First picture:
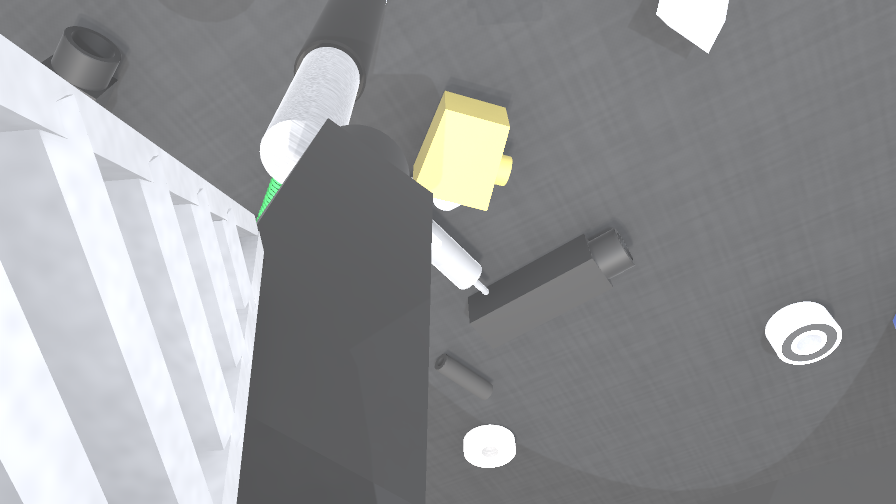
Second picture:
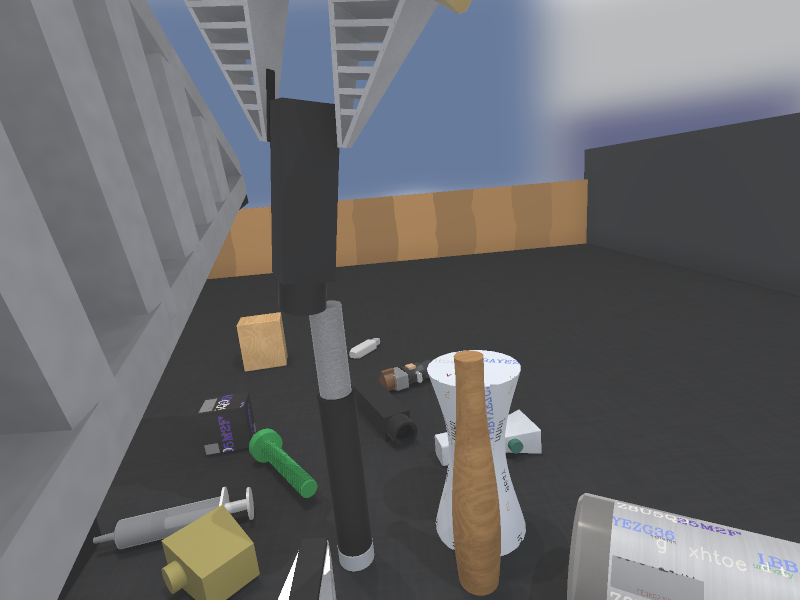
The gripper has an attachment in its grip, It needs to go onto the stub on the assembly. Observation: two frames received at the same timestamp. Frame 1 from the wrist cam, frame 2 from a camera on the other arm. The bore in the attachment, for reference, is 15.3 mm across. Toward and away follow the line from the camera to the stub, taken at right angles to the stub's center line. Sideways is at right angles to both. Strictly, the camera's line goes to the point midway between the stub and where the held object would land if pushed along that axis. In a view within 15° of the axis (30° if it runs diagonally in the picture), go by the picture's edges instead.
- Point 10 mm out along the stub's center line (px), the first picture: (289, 181)
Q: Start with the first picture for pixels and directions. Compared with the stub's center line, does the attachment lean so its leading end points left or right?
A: Right
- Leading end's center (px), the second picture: (302, 307)
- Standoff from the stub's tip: 1.8 mm
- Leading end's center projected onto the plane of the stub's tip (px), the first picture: (358, 170)
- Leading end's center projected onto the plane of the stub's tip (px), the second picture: (303, 311)
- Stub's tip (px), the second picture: (324, 304)
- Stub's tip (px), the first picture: (299, 156)
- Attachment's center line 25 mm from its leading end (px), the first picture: (339, 226)
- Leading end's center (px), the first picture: (357, 175)
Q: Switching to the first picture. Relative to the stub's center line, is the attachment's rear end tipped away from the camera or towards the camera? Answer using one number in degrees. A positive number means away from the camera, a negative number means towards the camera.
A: -9.2
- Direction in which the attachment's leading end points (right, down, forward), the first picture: [-0.01, -0.44, 0.90]
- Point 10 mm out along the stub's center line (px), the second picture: (321, 283)
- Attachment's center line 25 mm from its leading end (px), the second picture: (303, 251)
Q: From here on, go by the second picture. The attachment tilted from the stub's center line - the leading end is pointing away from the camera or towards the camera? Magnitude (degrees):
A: 5.9 degrees away
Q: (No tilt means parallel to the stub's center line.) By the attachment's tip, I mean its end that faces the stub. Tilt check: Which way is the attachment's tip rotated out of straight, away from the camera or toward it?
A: The tip is rotated 5.9° away from the camera.
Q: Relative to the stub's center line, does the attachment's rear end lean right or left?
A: Right
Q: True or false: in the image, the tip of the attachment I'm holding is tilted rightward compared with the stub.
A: False
